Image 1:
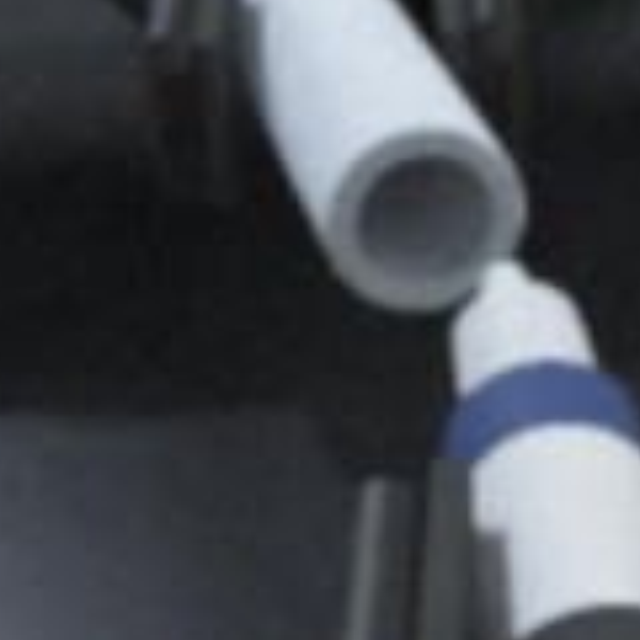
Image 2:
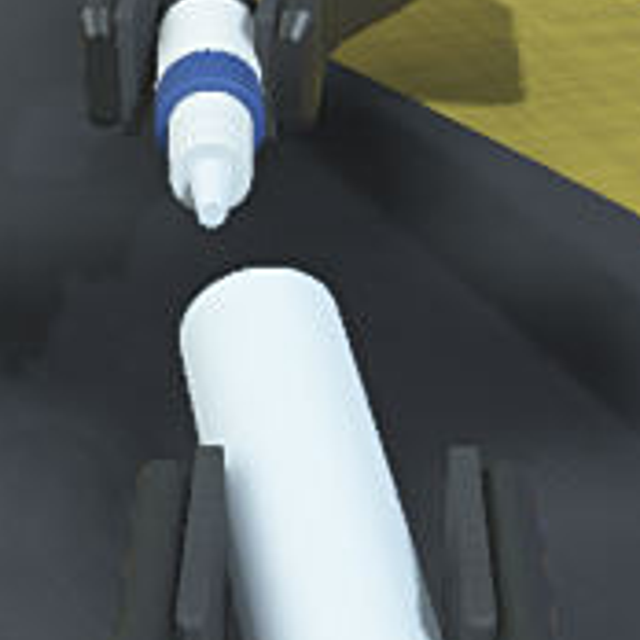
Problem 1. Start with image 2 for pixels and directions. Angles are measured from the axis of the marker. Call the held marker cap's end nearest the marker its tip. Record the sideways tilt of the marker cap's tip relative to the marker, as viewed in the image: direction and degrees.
Left, 7.5°
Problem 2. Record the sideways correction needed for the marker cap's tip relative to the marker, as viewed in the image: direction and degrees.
Right, 7.5°
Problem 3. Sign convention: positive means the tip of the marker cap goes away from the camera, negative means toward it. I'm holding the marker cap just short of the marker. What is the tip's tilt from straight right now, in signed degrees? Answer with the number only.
-6.4
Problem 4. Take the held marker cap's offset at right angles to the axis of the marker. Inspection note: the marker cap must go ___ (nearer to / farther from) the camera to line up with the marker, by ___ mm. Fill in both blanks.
Nearer to, 2.9 mm
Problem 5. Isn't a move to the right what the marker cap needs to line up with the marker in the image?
No
